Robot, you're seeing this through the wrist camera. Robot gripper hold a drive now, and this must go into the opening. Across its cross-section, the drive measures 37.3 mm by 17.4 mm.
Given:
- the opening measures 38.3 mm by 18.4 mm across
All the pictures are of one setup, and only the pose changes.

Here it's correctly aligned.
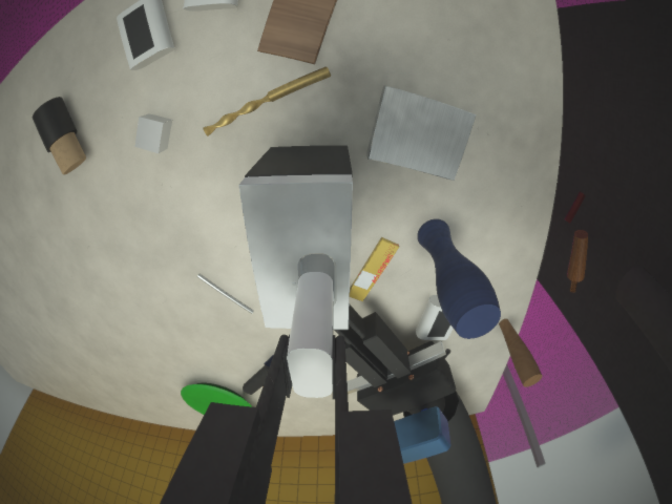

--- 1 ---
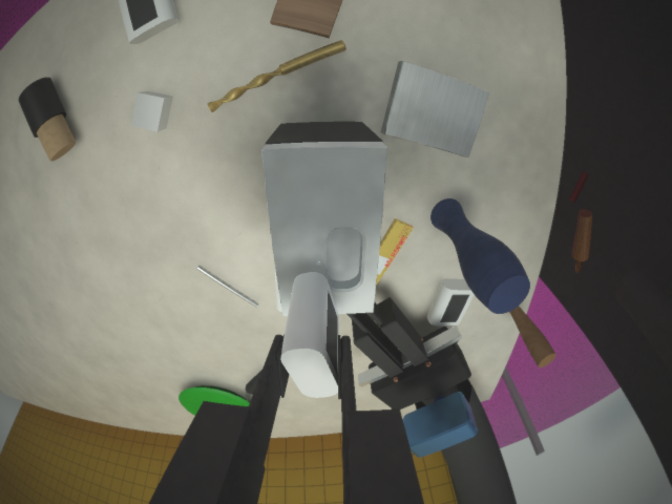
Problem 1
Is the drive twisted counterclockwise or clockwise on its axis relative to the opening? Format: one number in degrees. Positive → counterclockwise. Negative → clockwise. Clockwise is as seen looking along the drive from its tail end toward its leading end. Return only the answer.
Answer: 14
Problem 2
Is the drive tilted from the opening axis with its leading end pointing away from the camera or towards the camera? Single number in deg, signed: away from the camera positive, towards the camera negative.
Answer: 0
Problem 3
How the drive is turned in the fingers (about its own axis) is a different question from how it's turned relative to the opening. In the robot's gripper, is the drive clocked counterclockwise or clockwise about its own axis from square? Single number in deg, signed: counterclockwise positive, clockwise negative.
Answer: 14

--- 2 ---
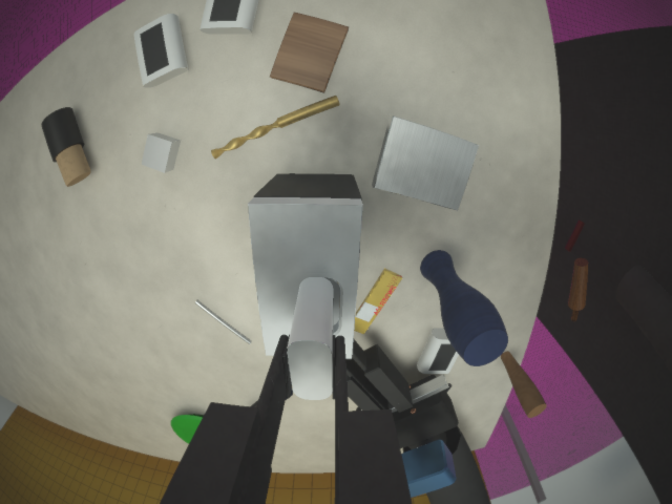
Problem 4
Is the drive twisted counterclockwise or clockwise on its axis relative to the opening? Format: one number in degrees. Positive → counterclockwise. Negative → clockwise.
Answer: 2
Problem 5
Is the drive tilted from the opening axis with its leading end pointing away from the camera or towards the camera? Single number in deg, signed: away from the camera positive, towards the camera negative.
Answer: 0
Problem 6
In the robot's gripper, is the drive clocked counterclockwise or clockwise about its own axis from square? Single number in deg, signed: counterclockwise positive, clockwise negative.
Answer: 0

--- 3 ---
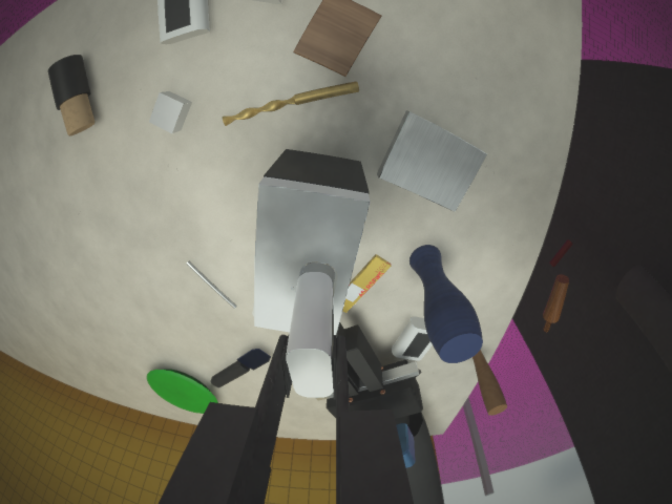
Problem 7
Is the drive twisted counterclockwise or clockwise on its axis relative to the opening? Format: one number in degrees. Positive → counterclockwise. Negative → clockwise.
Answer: 12
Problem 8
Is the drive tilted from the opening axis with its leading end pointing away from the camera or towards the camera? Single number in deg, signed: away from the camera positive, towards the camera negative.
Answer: -1
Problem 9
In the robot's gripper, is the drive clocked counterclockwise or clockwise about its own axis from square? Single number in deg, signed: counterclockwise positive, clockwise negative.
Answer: 2

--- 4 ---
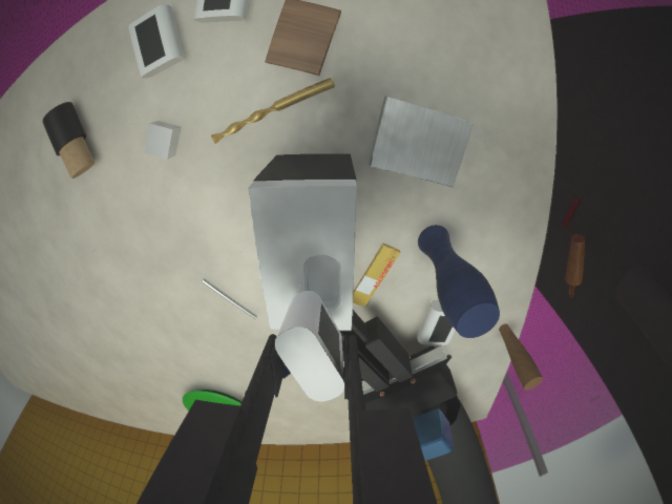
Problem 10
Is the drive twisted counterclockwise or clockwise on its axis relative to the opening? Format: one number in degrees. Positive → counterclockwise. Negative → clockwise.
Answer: 27
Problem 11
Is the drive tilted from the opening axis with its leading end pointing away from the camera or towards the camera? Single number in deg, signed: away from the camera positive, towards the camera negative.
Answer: 21
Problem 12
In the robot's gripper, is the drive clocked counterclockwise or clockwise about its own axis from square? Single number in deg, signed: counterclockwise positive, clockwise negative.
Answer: 27
